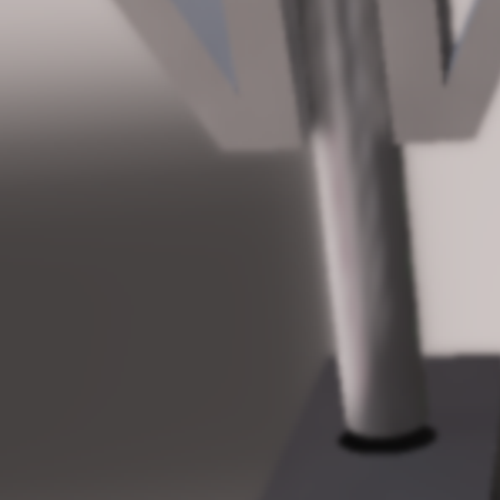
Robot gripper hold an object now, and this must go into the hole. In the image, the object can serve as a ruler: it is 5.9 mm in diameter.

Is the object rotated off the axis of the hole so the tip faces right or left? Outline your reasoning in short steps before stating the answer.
Tip at (388, 422)
20 mm back along its center line: (359, 150)
If it were straight, that would be at (369, 141)
The difference has a component of 10.3 px left
At about 15.2 px/mm, that's 10.3 / 15.2 = 0.7 mm
Its tail end leans asin(0.7 / 20) = 2° that way, so its tip points right
Answer: right

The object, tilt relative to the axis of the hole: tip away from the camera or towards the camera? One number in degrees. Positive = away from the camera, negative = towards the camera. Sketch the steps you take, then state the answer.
If it were straight, the object would be seen about 71° from end-on
It's seen about 64° from end-on
Its tail end leans 71 - 64 = 7° towards the camera, so its tip points away from the camera
Answer: 7
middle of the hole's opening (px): (387, 437)
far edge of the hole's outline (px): (386, 421)
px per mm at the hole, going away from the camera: 4.8

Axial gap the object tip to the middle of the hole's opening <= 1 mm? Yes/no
yes
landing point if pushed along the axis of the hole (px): (389, 428)
